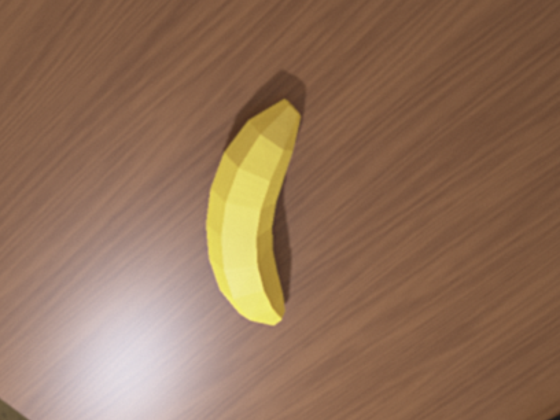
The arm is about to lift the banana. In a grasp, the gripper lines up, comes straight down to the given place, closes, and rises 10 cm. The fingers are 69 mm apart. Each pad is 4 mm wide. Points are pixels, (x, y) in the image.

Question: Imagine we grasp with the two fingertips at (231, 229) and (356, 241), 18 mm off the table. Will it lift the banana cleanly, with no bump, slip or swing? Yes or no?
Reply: No
